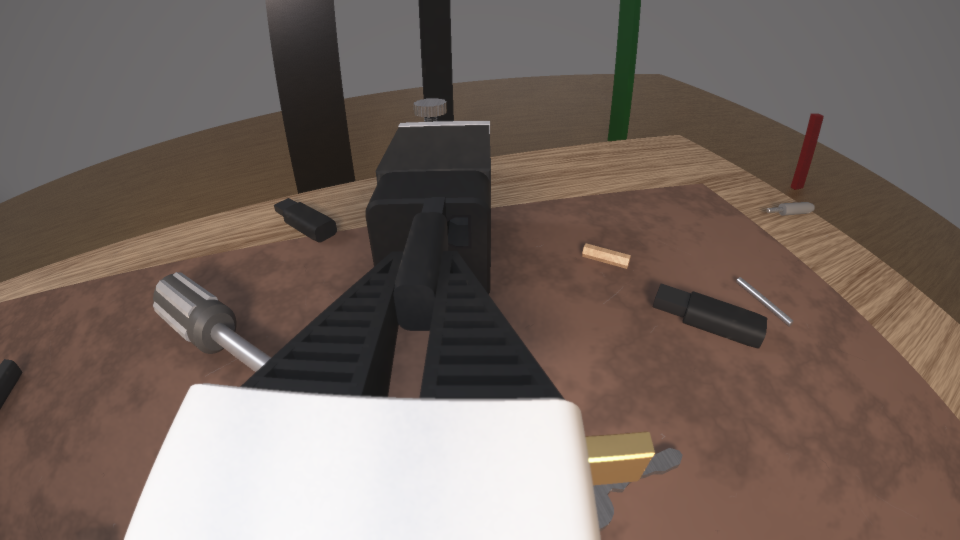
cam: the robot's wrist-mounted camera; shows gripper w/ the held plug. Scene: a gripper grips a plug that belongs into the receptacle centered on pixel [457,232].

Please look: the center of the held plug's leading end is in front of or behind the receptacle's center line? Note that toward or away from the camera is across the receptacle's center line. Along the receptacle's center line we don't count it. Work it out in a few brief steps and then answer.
Tip at (435, 211), receptacle at (457, 232)
Gap along the axis ≈ 1.6 mm
Pushed straight in, it lands at (436, 209)
Its miss has a component of 19.4 px toward the viewer
Scale that way ≈ 2.21 px/mm
Offset = 19.4 / 2.21 = 8.8 mm
Answer: In front
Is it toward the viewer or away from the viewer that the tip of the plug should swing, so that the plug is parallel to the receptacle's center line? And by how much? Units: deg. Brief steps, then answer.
Tip at (435, 211)
50 mm back along its center line: (419, 290)
If it were straight, that would be at (420, 295)
The difference has a component of 5.2 px toward the viewer
At about 2.66 px/mm, that's 5.2 / 2.66 = 2.0 mm
Its tail end leans asin(2.0 / 50) = 2° that way, so its tip points away from the viewer
Answer: Toward, 2°
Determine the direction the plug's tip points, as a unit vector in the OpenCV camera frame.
[0.01, -0.56, 0.83]
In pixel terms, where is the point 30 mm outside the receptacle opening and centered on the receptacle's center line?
(453, 278)
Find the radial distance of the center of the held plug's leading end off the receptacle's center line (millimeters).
12.9 mm
